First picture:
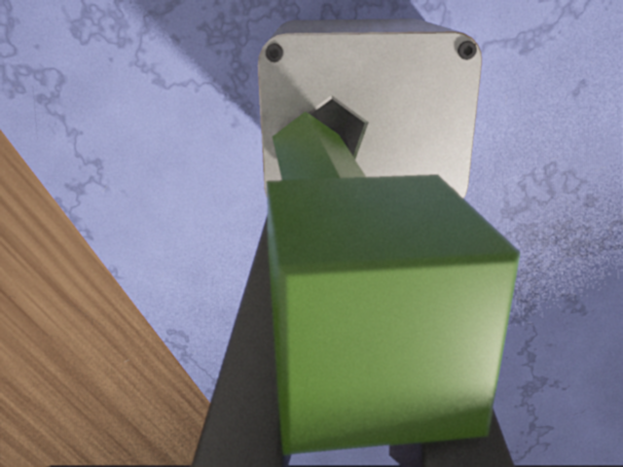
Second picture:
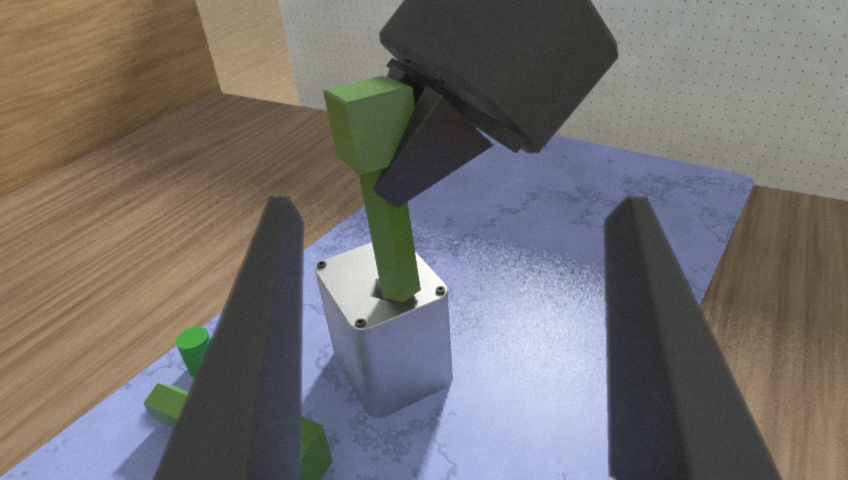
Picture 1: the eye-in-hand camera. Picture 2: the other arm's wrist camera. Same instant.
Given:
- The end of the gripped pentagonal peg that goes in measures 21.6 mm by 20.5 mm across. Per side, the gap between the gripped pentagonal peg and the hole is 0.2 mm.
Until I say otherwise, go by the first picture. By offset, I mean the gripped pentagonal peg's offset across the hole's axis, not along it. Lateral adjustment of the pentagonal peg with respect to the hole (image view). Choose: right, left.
Right
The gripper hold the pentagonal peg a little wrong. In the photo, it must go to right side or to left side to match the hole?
Right side
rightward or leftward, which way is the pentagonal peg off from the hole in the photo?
leftward
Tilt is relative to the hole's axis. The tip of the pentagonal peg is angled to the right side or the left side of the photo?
It is angled to the left side.
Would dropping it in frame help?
No
